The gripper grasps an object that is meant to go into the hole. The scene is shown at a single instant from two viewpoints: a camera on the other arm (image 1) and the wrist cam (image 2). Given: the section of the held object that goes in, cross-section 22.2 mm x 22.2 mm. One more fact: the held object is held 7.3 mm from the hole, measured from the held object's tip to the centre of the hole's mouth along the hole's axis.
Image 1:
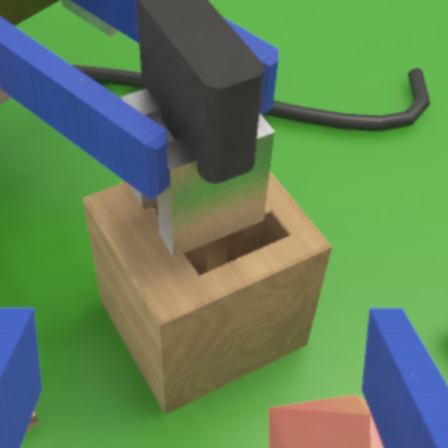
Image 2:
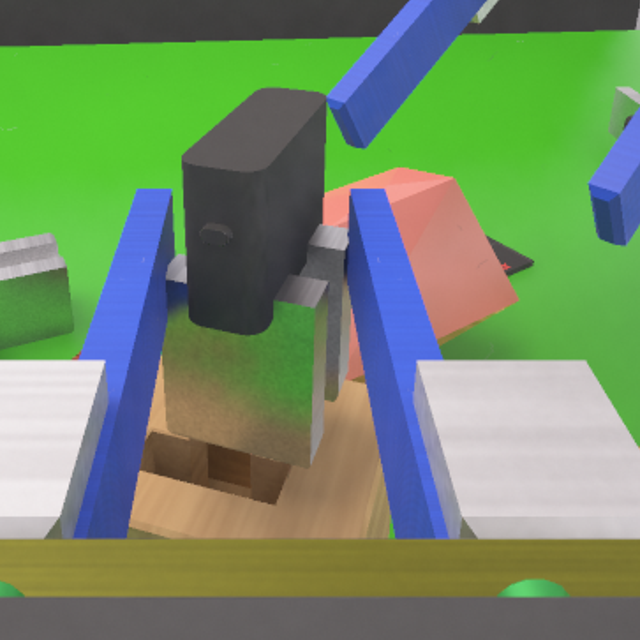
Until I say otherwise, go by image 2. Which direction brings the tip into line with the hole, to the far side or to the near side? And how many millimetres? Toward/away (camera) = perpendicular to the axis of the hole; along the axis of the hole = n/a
Far side, 2.5 mm
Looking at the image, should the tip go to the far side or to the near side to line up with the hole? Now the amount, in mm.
Far side, 2.5 mm
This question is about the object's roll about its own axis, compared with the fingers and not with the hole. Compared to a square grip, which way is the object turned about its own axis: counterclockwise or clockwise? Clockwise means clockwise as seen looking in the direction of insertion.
Clockwise
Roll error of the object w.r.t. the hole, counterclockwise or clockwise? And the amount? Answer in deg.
Clockwise, 1.4°
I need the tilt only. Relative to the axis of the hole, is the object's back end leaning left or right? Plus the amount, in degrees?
0.0°
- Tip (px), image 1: (195, 206)
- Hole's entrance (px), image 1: (219, 218)
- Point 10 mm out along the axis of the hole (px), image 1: (220, 189)
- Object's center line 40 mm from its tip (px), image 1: (196, 60)
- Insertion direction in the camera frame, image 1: [-0.01, 0.57, 0.82]
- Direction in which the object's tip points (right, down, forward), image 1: [-0.01, 0.57, 0.82]
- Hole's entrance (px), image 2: (227, 430)
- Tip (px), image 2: (261, 404)
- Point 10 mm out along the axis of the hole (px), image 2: (226, 380)
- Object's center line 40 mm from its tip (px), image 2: (261, 171)
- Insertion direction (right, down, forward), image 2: [0.00, 0.92, 0.39]
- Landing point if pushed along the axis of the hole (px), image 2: (262, 440)
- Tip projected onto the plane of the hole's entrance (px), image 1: (195, 226)
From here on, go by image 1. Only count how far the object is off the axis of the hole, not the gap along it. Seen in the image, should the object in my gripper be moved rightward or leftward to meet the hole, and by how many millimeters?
Rightward, 5.5 mm
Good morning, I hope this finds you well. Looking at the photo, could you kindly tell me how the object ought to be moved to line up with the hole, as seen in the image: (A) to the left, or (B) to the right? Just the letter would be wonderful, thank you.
B
